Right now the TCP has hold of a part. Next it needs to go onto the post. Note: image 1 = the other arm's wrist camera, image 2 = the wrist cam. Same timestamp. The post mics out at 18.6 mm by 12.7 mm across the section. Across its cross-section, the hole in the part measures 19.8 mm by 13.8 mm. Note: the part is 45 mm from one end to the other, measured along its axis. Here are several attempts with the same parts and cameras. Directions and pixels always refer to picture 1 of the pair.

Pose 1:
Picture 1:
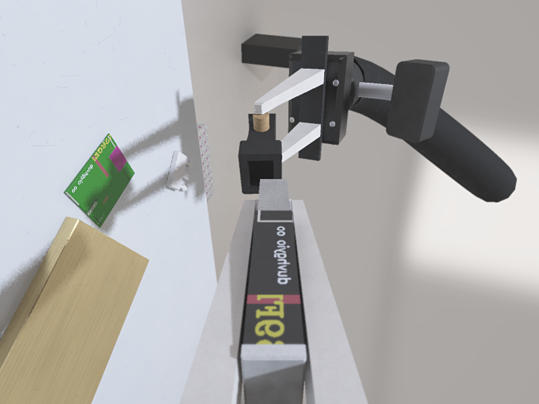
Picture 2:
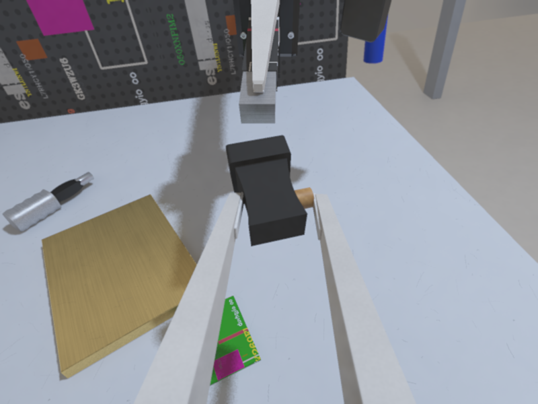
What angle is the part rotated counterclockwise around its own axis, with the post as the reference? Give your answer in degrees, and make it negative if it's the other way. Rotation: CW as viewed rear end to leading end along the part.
-1
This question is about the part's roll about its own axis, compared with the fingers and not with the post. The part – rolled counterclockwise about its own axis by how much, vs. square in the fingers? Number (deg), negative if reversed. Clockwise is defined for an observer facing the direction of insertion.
0
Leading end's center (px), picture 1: (261, 175)
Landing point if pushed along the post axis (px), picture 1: (259, 195)
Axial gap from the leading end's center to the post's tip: 23.9 mm

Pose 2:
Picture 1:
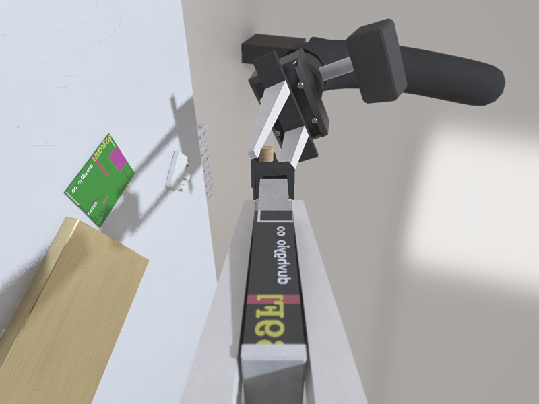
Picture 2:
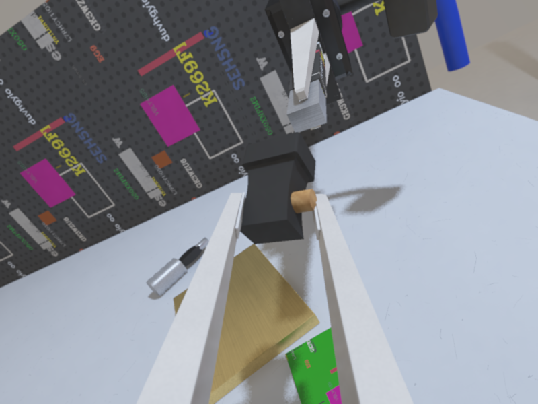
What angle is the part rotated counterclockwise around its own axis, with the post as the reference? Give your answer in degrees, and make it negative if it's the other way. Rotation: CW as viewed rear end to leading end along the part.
1
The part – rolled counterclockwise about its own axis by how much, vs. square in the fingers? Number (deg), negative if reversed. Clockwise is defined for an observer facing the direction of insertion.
27
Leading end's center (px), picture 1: (275, 191)
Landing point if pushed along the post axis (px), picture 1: (275, 217)
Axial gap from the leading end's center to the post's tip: 28.2 mm

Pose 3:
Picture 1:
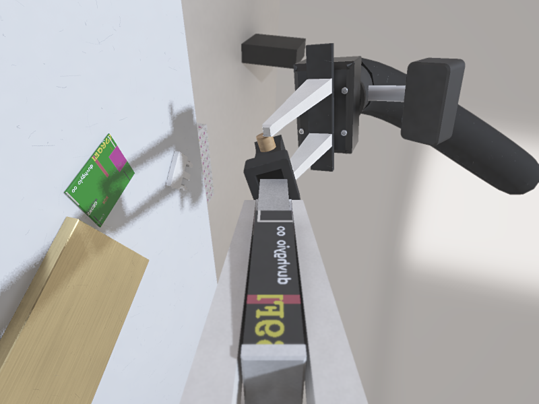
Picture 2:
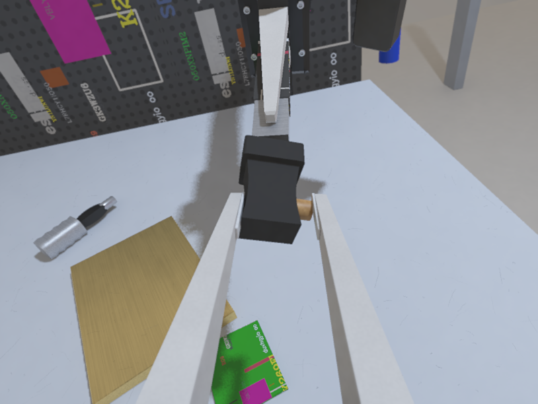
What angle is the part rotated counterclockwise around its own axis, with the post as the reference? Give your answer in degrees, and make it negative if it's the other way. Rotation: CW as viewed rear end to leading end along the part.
-16
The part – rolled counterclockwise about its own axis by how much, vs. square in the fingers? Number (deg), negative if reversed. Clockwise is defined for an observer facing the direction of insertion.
-11
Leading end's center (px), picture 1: (273, 189)
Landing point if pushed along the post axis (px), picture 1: (273, 196)
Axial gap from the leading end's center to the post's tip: 7.4 mm
